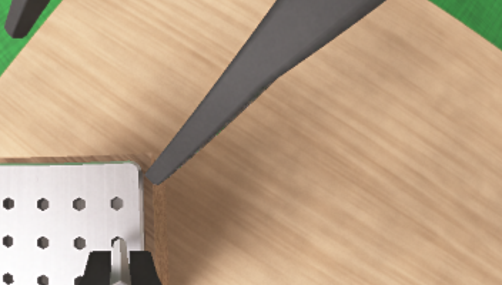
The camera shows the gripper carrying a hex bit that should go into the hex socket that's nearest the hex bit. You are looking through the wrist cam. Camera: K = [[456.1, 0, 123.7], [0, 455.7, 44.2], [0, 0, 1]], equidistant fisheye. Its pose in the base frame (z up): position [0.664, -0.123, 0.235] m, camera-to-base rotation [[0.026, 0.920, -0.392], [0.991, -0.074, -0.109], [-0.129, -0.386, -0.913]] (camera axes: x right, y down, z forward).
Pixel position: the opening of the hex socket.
(117, 243)
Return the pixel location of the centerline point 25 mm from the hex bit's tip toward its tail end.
(120, 259)
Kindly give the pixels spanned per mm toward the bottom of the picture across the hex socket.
3.4
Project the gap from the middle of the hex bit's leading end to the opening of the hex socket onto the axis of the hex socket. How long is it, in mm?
Unclear from nearly end-on: roughly 0 to 12 mm. A side view would settle it.
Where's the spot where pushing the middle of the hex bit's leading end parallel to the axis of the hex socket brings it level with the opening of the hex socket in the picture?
(121, 244)
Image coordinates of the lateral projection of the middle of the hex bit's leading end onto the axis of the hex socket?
(115, 243)
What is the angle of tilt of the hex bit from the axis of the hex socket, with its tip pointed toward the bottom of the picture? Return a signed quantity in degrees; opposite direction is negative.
-5
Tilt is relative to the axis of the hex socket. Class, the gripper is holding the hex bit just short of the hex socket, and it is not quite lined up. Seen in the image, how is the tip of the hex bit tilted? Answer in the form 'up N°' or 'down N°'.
up 5°
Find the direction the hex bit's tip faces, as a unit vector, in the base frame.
[-0.09, -0.14, -0.99]
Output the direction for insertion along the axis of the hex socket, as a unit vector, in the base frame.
[0.00, 0.00, -1.00]
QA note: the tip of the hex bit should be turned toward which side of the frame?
Right
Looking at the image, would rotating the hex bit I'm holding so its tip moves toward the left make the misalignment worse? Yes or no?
Yes
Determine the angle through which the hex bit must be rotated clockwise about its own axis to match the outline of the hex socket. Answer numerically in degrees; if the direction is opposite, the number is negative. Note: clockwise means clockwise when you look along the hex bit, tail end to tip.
-1
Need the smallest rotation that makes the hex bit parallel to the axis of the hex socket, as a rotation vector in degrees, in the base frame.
[8, -5, 0]
